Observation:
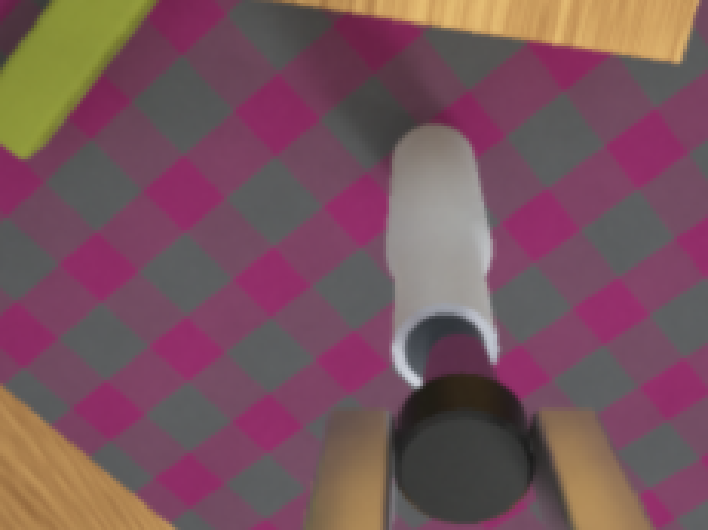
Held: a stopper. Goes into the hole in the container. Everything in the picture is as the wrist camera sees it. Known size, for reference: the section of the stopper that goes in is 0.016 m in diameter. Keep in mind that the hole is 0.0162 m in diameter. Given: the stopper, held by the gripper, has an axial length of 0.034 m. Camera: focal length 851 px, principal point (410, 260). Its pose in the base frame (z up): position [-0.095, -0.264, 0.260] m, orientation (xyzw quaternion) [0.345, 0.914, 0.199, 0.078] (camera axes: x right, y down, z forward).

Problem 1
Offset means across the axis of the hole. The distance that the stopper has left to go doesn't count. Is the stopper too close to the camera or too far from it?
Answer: Too far
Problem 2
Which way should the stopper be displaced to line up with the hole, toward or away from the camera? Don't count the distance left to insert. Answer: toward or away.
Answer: toward
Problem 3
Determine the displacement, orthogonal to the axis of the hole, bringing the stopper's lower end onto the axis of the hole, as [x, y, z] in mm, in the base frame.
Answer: [1.2, -2.6, 0.0]
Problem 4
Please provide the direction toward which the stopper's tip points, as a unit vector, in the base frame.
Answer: [-0.01, 0.02, -1.00]
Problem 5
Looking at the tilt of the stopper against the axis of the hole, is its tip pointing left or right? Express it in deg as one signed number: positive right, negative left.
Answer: 1
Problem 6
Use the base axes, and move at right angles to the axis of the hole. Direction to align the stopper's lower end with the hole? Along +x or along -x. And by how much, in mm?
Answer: +x, 1 mm
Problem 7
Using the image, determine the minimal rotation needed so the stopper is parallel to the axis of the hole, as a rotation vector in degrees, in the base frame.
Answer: [-1, -1, 0]
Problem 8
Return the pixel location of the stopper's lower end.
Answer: (458, 361)
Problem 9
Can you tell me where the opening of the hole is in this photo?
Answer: (445, 350)
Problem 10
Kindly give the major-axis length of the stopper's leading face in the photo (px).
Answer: 62 px
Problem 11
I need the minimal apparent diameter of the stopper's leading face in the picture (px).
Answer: 53 px
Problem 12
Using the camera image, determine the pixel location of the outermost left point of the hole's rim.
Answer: (403, 353)
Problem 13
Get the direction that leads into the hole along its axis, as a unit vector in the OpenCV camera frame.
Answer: [0.01, -0.42, 0.91]
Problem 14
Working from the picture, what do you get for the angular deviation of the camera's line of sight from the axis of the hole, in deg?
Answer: 31°
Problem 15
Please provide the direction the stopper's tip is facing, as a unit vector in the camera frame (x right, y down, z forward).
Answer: [0.03, -0.41, 0.91]
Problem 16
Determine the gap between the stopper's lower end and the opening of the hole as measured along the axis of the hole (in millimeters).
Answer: 2 mm
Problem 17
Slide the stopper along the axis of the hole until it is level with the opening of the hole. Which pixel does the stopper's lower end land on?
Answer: (458, 355)
